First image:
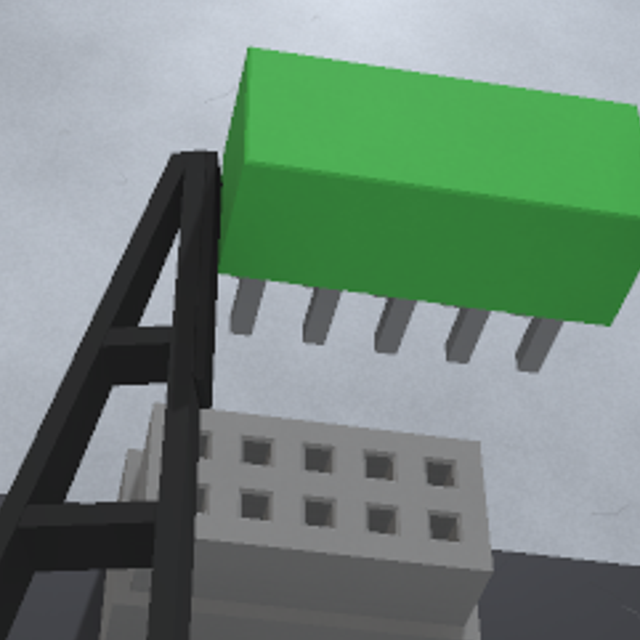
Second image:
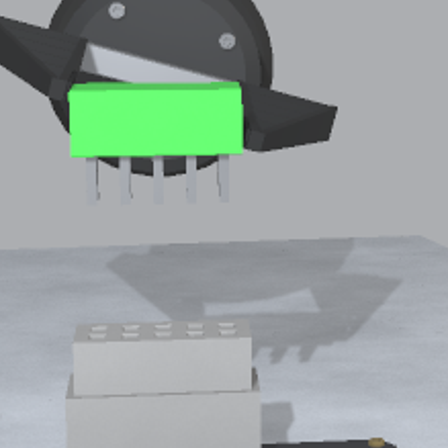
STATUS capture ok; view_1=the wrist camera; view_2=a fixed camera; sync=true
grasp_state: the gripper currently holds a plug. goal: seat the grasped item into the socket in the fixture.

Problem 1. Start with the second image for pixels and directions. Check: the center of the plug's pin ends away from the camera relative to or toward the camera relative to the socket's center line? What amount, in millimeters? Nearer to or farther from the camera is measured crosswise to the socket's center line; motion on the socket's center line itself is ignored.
away, 0.2 mm

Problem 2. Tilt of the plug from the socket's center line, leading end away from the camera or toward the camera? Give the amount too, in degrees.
0.0°

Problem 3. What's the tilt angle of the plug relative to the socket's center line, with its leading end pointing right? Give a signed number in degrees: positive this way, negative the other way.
0.4

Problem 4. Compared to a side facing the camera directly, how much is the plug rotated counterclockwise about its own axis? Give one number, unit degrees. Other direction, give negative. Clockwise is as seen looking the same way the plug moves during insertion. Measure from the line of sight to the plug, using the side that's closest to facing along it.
-0.5
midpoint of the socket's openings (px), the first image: [319, 484]
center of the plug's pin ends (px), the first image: [383, 316]
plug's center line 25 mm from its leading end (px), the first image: [442, 157]
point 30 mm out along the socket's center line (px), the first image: [372, 334]
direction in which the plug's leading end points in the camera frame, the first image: [-0.18, 0.71, 0.69]
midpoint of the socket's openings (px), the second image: [163, 330]
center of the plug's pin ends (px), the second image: [159, 200]
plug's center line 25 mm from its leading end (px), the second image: [156, 101]
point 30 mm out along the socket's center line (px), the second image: [161, 214]
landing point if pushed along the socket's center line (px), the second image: [161, 330]
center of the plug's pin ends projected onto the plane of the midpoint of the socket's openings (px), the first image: [323, 486]
